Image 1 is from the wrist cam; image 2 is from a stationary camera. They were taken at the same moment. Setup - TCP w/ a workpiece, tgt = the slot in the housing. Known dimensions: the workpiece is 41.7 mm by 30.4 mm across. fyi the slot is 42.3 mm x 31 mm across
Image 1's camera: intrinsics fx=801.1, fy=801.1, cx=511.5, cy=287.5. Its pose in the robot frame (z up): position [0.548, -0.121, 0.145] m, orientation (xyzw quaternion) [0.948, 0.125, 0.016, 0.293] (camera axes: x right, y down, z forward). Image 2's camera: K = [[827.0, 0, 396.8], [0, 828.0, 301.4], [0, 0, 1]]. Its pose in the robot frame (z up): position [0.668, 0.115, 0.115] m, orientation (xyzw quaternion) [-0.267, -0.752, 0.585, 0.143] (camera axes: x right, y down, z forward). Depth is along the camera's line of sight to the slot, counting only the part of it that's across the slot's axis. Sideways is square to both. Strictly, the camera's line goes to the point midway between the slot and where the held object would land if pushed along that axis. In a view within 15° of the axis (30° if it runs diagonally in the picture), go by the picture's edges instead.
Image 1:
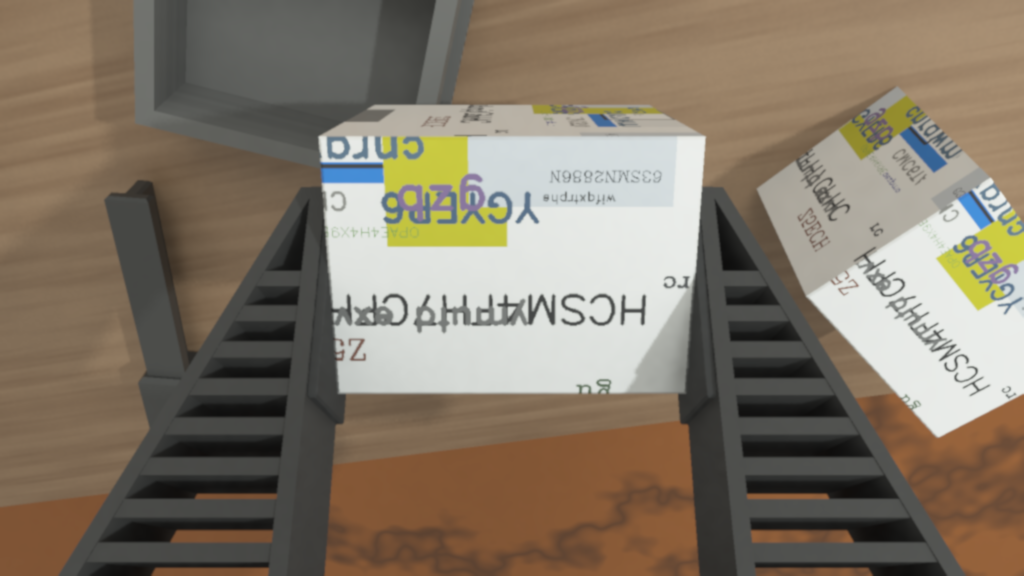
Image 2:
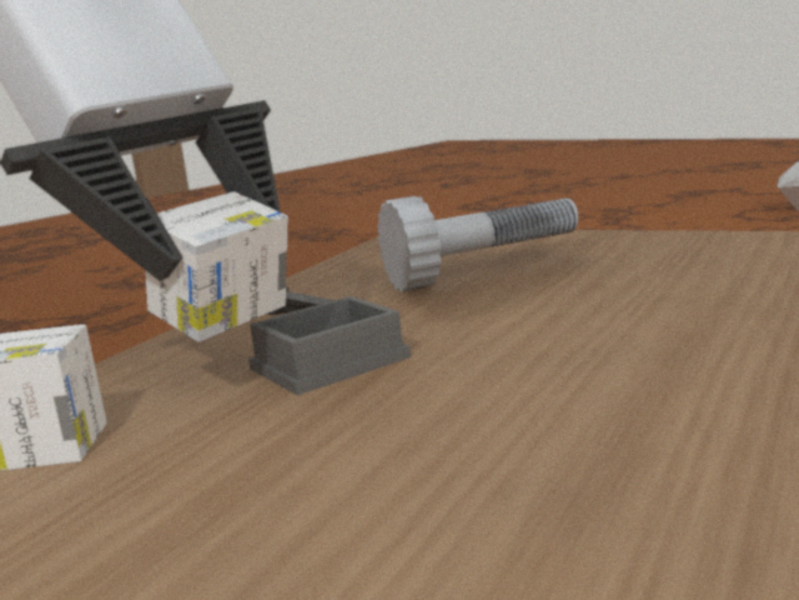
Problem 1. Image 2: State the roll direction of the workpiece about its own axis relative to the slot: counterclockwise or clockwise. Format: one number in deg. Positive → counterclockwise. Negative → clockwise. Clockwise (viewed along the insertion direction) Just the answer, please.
14.6

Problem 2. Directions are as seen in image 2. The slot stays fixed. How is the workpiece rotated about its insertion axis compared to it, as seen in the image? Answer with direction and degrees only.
counterclockwise 14.6 degrees

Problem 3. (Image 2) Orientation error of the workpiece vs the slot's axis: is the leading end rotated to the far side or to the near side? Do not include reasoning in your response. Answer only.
far side

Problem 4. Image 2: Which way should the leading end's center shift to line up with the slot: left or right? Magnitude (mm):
right, 40.3 mm

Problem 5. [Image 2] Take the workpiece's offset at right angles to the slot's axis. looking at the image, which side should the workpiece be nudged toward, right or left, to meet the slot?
right

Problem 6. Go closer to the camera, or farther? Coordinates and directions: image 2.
Farther.

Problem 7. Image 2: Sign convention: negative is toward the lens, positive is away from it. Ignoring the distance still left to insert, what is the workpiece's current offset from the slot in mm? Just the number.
-7.3

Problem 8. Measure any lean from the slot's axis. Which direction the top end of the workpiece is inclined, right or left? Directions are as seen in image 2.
It is inclined to the right.

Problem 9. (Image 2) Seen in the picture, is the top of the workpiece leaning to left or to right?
right
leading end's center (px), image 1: (512, 202)
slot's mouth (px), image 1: (288, 54)
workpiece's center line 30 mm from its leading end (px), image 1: (512, 253)
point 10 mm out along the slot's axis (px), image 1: (270, 75)
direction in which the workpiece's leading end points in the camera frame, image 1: [0.00, -0.31, 0.95]
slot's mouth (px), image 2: (323, 317)
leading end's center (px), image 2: (218, 308)
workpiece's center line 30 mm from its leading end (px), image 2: (216, 237)
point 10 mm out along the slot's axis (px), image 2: (320, 293)
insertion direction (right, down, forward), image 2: [0.10, 0.96, 0.27]
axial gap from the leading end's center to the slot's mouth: 12.0 mm
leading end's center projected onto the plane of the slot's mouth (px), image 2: (223, 338)
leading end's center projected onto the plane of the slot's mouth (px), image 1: (515, 169)

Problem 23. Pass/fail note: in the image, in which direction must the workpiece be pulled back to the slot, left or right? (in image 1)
Left

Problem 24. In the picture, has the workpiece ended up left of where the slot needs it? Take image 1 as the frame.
No
